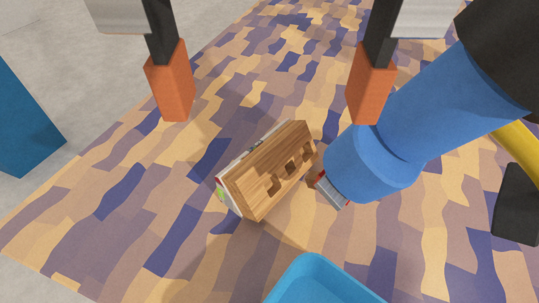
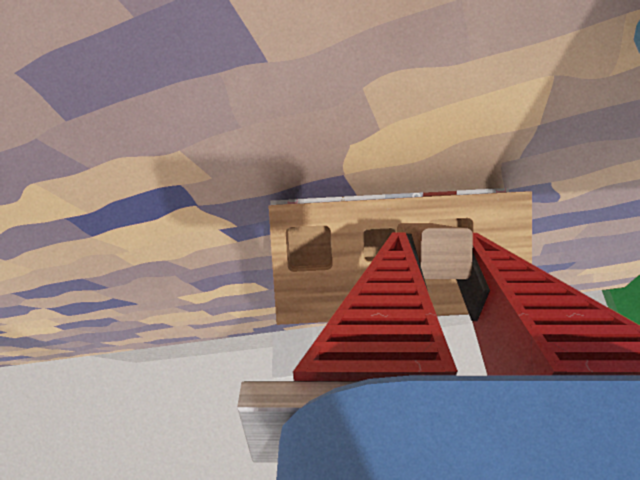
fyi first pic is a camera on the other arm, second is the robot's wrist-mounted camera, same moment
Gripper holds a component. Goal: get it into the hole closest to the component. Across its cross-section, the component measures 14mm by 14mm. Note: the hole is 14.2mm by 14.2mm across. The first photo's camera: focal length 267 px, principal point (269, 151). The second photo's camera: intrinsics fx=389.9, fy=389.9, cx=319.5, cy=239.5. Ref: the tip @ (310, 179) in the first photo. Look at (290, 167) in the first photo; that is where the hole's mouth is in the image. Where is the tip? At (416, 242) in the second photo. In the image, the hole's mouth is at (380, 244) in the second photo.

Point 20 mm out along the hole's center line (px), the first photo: (304, 169)
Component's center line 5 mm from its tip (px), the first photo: (314, 179)
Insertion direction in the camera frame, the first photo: [-0.67, -0.06, 0.74]
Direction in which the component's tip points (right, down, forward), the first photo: [-0.66, -0.08, 0.75]
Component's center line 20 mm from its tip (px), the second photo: (433, 248)
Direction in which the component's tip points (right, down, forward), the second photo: [-0.01, -0.09, 1.00]
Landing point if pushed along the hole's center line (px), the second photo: (398, 234)
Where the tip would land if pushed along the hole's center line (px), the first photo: (287, 175)

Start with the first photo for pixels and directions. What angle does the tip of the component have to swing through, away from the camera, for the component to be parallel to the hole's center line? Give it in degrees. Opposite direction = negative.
0

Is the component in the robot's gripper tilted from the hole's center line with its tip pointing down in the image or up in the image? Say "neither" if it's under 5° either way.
neither

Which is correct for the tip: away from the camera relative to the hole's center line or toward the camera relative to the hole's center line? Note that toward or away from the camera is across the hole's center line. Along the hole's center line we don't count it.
Toward
